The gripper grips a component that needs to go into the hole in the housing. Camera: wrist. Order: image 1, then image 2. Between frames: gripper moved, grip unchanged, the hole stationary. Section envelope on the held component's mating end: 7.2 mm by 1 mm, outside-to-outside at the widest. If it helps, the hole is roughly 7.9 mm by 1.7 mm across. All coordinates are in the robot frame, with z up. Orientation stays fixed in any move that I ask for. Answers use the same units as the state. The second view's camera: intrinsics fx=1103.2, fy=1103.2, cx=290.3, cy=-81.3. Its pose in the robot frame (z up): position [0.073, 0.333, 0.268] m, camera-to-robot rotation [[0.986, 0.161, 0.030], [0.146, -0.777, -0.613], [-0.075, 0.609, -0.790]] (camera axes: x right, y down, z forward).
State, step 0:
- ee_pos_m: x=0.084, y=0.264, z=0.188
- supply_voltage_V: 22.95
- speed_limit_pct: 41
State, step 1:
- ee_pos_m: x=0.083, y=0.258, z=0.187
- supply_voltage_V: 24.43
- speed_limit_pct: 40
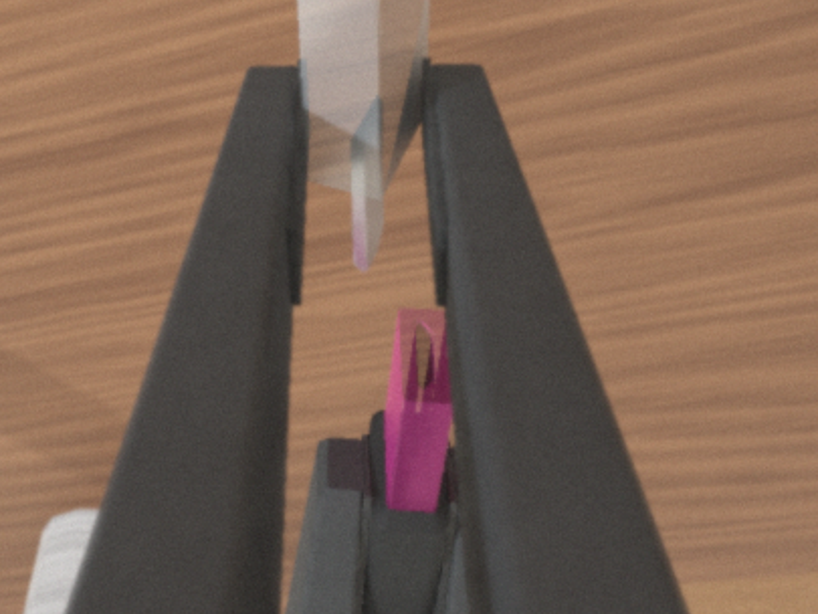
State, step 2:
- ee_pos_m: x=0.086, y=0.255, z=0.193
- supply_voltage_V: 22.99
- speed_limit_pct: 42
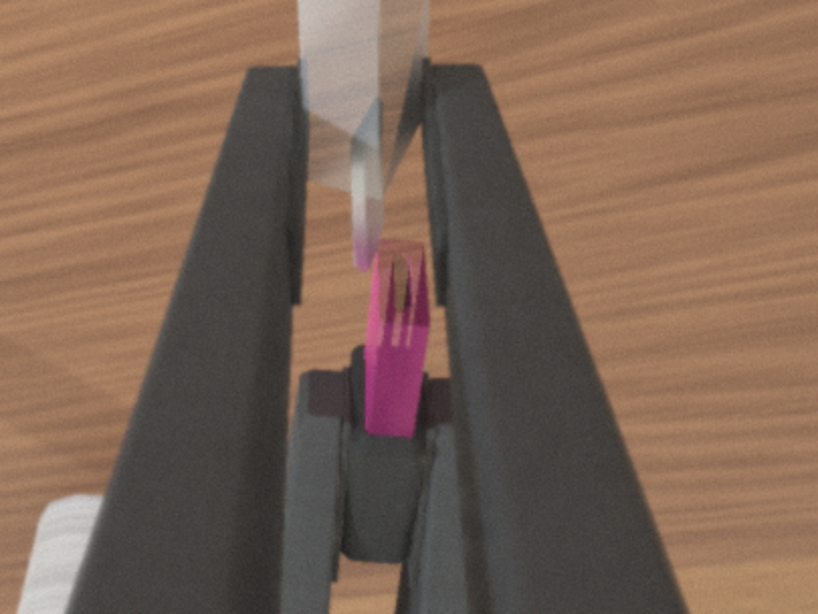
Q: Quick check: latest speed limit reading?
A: 42%
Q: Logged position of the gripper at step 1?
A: x=0.083, y=0.258, z=0.187
